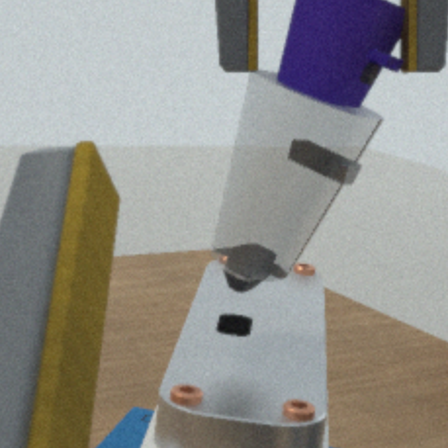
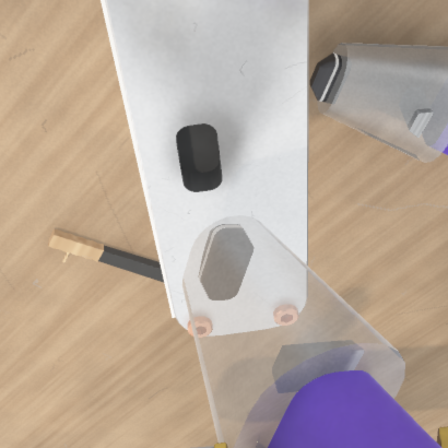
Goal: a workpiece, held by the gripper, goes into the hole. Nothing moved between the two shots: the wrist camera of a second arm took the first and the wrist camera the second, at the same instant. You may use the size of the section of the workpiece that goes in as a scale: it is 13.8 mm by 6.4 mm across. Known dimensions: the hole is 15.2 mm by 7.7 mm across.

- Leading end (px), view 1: (240, 288)
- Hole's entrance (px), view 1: (234, 324)
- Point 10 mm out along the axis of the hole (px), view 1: (240, 281)
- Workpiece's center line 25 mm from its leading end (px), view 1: (283, 182)
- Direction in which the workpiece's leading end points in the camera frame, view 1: [-0.37, 0.93, 0.07]
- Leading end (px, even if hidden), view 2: (214, 242)
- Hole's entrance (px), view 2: (199, 159)
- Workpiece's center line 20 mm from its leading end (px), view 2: (253, 314)
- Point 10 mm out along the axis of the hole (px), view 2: (204, 194)
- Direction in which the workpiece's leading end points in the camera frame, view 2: [-0.37, -0.75, 0.56]
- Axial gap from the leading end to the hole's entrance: 1.1 cm
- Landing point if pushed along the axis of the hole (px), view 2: (208, 202)
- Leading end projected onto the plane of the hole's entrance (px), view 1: (233, 339)
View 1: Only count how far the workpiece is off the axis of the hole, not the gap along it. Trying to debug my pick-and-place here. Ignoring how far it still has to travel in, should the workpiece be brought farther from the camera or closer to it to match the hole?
Farther
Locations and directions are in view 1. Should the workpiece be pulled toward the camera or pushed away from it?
pushed
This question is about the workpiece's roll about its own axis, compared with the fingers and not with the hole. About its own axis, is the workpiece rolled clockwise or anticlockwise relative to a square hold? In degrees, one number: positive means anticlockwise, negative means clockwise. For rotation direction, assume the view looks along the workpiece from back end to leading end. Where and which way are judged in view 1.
-26.1
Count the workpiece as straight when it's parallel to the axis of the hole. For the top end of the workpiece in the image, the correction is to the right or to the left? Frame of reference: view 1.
left
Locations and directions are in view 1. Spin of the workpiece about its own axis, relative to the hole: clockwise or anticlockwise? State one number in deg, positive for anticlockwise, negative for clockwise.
-22.0
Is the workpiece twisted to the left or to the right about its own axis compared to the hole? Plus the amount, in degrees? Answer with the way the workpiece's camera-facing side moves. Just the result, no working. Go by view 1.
Left, 22.0°
